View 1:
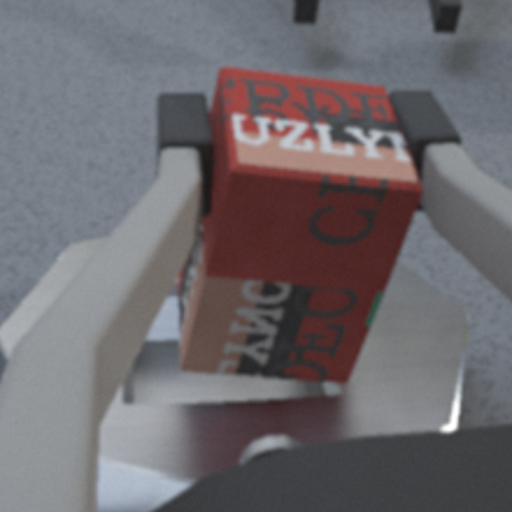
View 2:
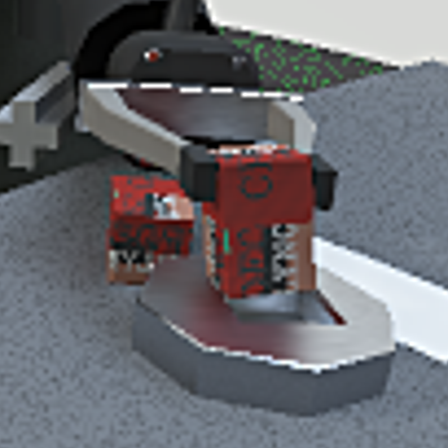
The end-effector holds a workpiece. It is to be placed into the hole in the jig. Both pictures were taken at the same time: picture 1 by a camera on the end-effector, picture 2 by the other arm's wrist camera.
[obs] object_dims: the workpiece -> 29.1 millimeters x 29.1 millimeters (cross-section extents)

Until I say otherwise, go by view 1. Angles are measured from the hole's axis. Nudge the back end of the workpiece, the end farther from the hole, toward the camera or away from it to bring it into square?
Away from it

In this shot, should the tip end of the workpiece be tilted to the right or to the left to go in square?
It should be tilted to the right.

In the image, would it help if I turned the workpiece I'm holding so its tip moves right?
Yes

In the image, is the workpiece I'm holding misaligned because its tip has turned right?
No

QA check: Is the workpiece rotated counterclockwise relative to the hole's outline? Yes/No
No

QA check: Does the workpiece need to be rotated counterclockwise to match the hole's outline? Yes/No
Yes

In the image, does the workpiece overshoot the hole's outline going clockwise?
Yes.

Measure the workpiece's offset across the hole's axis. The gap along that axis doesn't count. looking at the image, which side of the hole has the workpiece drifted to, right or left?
right
